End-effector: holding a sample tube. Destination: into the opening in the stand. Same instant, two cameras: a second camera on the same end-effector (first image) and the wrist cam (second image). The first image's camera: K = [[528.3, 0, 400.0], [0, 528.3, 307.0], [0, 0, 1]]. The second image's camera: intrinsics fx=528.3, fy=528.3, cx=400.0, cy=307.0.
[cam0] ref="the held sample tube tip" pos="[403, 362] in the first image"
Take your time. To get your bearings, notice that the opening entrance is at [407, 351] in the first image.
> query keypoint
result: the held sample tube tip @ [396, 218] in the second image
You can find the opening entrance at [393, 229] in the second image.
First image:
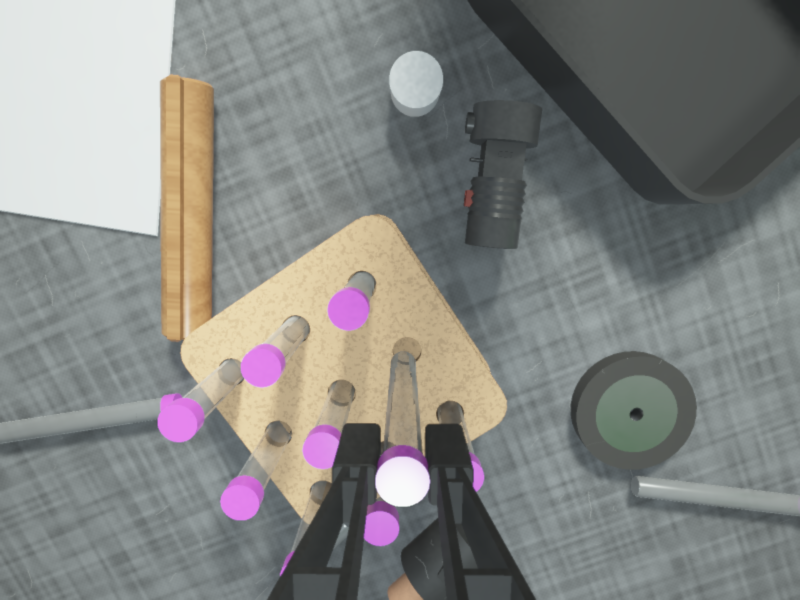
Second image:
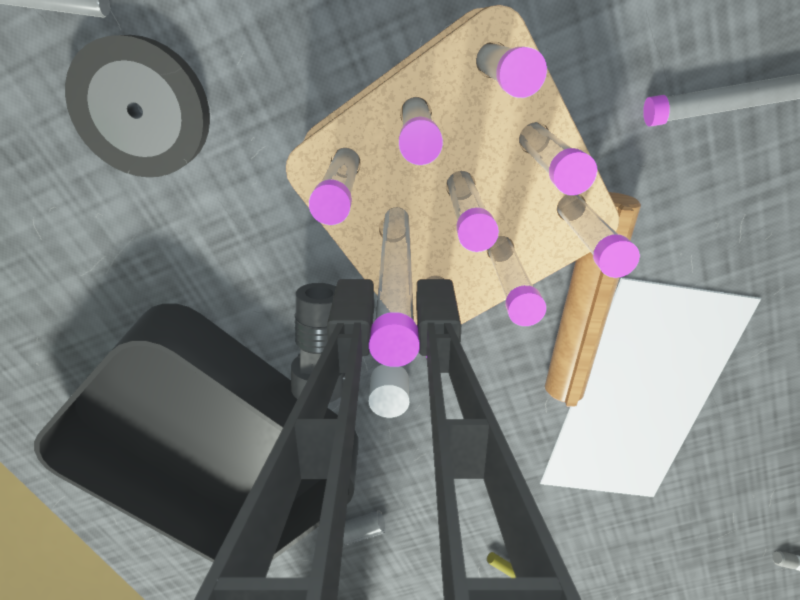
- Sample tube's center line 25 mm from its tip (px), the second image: [396, 243]
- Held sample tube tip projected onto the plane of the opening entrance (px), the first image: [403, 362]
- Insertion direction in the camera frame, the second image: [0.00, -0.48, 0.88]
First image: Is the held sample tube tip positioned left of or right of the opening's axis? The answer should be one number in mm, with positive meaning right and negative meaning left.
-1
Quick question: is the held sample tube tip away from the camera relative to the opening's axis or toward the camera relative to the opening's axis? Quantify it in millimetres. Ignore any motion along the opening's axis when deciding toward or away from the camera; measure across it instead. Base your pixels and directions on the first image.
4 mm away
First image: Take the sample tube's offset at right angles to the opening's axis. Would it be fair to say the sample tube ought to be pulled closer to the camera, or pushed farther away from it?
pulled
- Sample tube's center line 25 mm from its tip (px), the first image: [403, 384]
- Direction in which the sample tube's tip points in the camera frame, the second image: [0.00, -0.48, 0.88]
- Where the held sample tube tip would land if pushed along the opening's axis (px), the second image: [396, 218]
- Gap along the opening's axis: 1 mm
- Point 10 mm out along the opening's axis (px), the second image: [392, 238]
